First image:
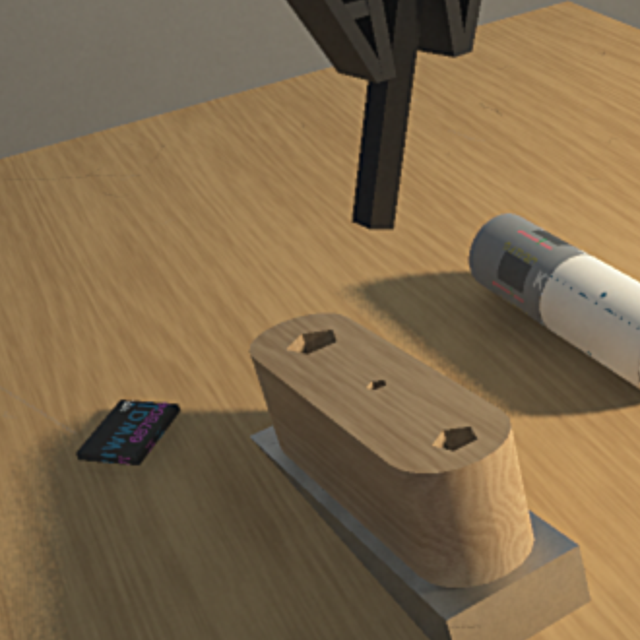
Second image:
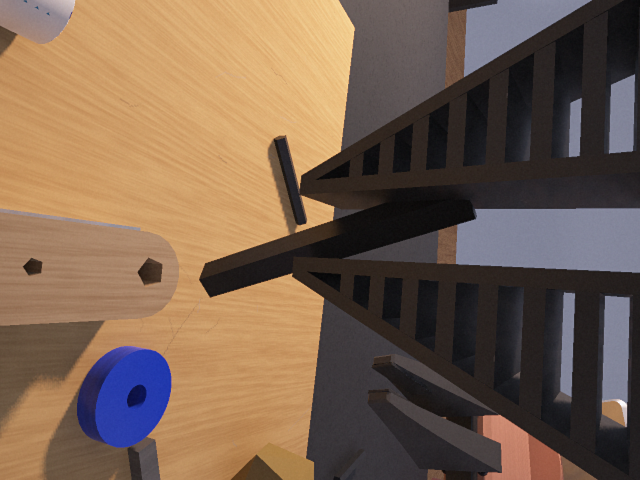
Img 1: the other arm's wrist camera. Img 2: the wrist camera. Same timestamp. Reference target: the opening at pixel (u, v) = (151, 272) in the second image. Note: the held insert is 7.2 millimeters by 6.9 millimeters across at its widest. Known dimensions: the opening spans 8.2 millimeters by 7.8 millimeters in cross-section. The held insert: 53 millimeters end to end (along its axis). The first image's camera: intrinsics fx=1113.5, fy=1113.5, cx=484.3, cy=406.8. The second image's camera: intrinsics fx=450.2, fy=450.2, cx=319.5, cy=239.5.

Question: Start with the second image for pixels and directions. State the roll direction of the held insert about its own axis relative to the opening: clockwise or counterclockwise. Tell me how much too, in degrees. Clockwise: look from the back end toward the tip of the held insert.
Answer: clockwise, 1.1°
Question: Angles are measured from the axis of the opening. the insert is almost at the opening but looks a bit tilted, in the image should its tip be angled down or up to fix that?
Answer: its tip should be angled up.
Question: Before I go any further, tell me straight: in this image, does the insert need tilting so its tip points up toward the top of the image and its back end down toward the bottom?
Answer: Yes
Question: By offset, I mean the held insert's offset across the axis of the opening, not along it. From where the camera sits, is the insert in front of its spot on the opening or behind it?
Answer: in front
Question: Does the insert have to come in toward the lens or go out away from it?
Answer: out
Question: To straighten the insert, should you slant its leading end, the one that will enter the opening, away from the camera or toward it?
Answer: away
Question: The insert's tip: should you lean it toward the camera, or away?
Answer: away
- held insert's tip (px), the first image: (373, 223)
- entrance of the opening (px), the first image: (455, 438)
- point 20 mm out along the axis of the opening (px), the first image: (432, 337)
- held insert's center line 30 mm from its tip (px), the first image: (396, 39)
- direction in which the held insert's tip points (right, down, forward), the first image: [-0.16, 0.89, 0.43]
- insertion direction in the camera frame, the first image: [0.18, 0.85, 0.49]
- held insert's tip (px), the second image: (211, 280)
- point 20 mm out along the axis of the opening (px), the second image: (200, 277)
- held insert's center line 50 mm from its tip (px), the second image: (454, 204)
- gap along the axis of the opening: 37.5 mm
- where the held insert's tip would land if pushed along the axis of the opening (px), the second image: (107, 270)
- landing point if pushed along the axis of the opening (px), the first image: (420, 413)
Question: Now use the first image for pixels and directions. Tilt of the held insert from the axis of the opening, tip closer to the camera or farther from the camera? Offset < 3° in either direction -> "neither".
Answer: neither
